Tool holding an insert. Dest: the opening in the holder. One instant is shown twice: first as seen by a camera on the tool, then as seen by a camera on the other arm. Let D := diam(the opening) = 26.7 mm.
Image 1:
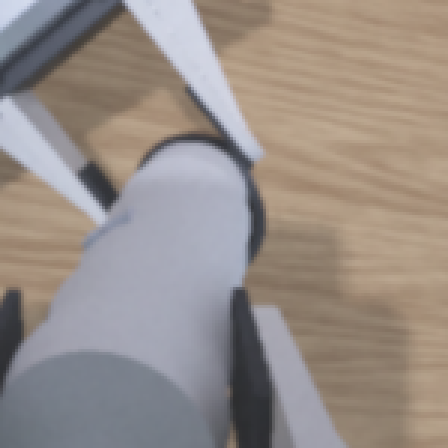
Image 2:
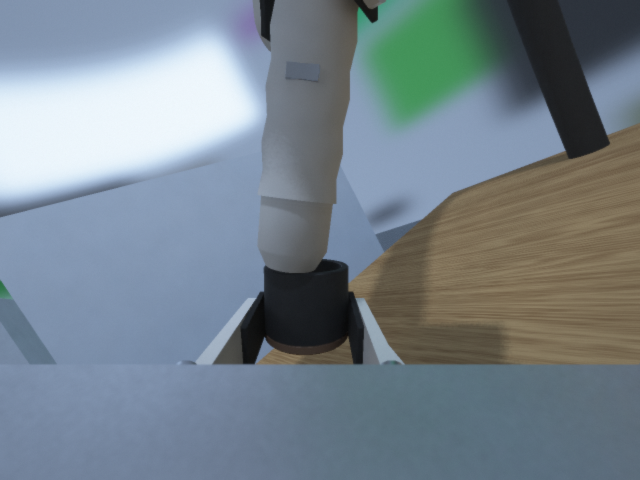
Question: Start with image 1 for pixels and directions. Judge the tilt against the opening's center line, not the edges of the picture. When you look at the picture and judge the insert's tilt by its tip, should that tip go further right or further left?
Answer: The tip should go further left.
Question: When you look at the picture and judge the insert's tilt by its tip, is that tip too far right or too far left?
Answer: The tip is too far right.
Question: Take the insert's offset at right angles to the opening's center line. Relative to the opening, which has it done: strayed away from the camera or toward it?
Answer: toward
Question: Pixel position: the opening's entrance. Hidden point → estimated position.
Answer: (197, 224)
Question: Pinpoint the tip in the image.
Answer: (194, 187)
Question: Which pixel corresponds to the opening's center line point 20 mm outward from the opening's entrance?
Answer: (201, 256)
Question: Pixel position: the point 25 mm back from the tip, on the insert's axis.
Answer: (180, 225)
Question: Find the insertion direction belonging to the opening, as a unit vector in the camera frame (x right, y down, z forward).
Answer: [0.02, -0.23, 0.97]
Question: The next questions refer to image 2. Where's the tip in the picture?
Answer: (290, 265)
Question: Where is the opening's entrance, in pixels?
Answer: (306, 265)
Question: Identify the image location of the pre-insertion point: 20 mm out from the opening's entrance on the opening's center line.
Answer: (306, 212)
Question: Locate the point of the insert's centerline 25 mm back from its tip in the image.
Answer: (298, 193)
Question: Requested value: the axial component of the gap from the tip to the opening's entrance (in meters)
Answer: 0.0014 m
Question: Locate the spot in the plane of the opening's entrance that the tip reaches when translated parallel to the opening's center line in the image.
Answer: (290, 269)
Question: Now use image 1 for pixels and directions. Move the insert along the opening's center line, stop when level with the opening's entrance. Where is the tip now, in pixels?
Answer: (193, 186)
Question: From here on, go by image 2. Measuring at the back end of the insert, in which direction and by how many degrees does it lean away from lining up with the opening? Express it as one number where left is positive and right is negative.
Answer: -6°
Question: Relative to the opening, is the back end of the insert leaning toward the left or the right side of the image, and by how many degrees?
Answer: Toward the right side, 6 degrees
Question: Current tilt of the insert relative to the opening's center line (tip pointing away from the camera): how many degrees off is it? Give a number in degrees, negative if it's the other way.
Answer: +5
